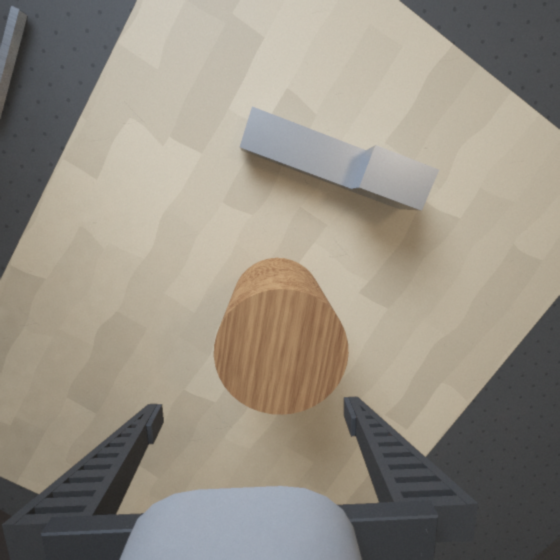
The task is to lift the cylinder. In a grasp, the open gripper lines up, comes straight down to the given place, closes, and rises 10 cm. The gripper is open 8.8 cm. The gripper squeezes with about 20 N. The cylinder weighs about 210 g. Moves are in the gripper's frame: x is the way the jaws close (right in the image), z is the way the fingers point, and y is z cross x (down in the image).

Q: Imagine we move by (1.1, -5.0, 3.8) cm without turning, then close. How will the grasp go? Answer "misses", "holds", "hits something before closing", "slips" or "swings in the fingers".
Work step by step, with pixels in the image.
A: Open fingertips: (194, 291) and (349, 287)
Their height above the table: 6.9 cm
Way in: clear.
The fingers overlap it by 2.7 cm from their tips.
They meet a corner or a slope.
That's too steep for friction to hold.
Answer: slips

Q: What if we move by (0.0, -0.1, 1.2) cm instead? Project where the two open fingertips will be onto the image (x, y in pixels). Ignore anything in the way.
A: (170, 397) and (338, 391)

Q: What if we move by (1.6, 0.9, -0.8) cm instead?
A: (195, 438) and (379, 431)
